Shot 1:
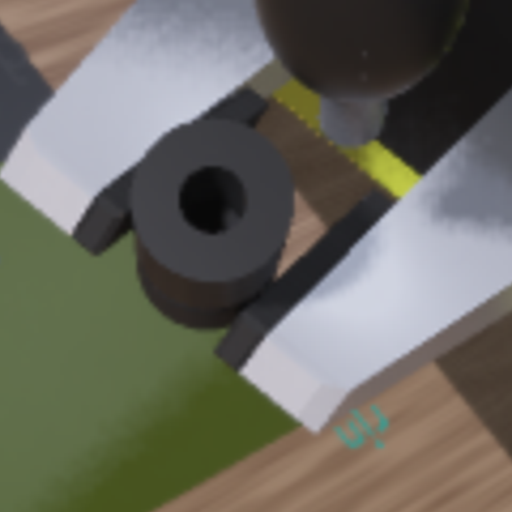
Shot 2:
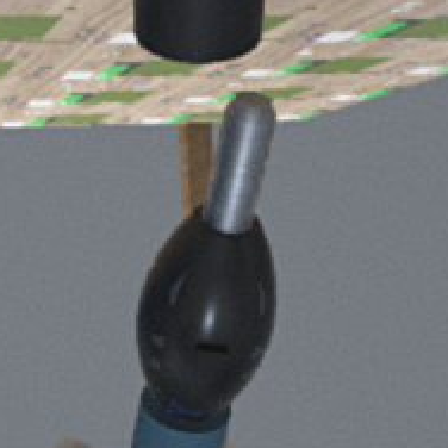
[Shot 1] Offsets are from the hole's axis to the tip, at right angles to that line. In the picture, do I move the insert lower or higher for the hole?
Move it lower in the picture.
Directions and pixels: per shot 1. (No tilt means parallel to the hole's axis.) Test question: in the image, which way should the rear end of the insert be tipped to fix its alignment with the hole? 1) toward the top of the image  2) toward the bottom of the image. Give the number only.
2
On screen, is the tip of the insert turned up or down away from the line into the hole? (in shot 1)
down
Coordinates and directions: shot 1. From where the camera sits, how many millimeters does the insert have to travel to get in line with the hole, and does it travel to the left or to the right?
8.6 mm, to the left
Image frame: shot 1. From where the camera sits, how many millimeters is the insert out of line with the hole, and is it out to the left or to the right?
8.6 mm, to the right
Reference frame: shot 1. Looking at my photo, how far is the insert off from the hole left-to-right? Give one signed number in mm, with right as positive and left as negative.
+8.6 mm
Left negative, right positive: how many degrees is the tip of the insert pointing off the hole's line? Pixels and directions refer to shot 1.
3°
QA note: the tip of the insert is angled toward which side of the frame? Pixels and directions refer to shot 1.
Right
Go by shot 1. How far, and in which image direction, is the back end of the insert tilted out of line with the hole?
3° to the left
